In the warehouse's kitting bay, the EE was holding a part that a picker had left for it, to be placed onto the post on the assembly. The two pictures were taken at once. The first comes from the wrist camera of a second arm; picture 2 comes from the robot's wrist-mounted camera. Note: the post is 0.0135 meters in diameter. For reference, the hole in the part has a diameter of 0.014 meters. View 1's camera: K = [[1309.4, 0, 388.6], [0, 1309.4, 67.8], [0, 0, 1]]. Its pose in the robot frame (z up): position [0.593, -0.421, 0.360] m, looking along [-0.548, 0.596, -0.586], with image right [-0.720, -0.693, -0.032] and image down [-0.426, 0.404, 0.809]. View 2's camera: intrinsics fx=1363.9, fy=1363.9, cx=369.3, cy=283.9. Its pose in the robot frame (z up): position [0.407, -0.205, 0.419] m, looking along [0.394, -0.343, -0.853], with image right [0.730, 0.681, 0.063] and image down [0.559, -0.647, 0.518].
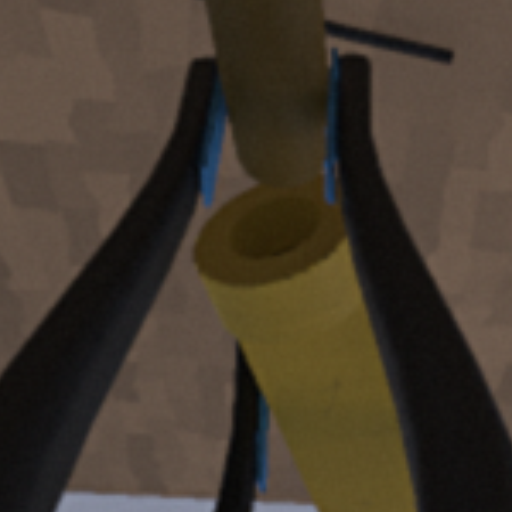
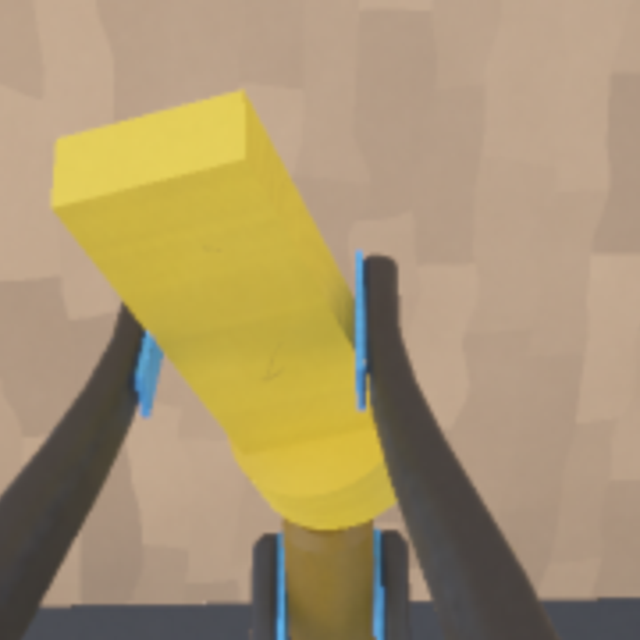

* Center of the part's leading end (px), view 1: (275, 226)
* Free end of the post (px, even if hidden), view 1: (286, 151)
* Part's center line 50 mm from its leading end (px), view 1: (372, 461)
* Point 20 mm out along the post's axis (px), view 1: (296, 221)
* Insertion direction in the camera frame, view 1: [-0.01, -0.58, -0.82]
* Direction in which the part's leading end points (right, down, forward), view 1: [-0.28, -0.83, -0.49]
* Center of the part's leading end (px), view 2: (340, 445)
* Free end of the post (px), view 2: (326, 512)
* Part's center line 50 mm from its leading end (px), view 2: (207, 240)
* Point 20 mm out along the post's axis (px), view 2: (320, 401)
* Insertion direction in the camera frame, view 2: [0.03, 0.86, 0.51]
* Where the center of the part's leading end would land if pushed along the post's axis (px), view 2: (344, 528)
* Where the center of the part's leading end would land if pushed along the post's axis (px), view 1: (266, 174)

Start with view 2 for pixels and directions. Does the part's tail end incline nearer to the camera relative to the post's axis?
Yes

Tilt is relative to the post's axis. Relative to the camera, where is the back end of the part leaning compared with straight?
Toward the camera

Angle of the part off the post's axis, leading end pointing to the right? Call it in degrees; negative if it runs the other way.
16

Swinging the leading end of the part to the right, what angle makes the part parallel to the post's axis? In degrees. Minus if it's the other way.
-16

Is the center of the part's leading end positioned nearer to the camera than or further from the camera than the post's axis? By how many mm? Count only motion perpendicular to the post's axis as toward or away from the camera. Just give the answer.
Nearer, 3.6 mm
